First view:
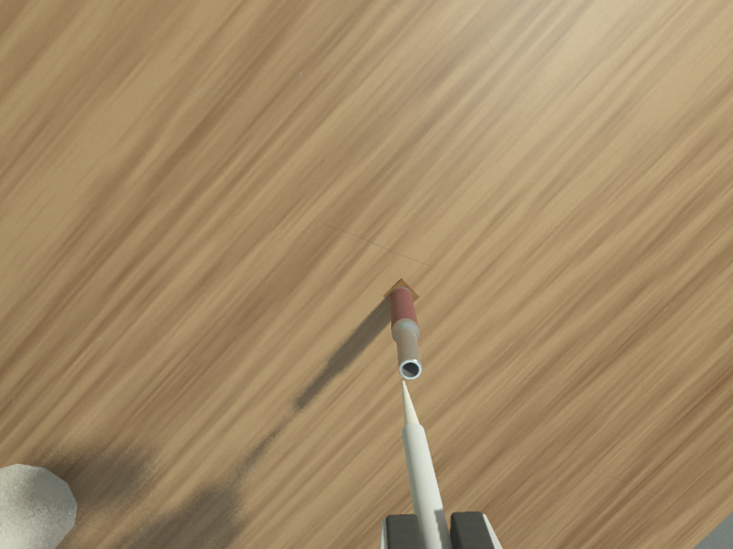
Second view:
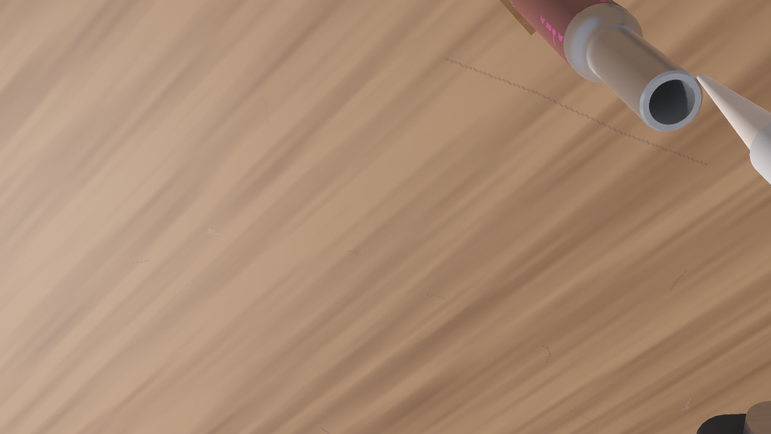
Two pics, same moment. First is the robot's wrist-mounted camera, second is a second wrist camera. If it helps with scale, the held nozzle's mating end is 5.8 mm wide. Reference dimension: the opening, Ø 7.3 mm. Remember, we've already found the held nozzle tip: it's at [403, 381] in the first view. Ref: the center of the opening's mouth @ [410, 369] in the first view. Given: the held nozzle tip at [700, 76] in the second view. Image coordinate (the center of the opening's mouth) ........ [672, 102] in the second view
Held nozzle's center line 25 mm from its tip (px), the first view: [411, 423]
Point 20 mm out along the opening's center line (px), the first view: [414, 399]
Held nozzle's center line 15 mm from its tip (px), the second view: [737, 109]
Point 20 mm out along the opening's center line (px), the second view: [726, 148]
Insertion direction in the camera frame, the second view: [-0.08, -0.43, 0.90]
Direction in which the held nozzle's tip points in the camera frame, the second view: [-0.02, -0.43, 0.90]
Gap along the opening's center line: 2.0 mm
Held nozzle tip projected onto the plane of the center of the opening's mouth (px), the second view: [695, 73]
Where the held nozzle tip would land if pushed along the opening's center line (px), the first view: [402, 379]
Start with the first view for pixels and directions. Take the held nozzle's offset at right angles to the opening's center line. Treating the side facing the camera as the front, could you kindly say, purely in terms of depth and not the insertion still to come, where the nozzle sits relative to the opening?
Behind it
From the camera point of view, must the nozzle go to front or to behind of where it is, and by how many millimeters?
To front, 4.2 mm
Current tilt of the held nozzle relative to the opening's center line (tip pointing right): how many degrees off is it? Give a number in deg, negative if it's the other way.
-4
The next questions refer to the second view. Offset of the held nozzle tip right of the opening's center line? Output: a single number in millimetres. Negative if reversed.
3.1
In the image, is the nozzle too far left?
No
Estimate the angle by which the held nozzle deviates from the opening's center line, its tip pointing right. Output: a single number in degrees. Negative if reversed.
4
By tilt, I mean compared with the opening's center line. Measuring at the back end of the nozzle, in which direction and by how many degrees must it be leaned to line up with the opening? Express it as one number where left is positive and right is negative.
-4°
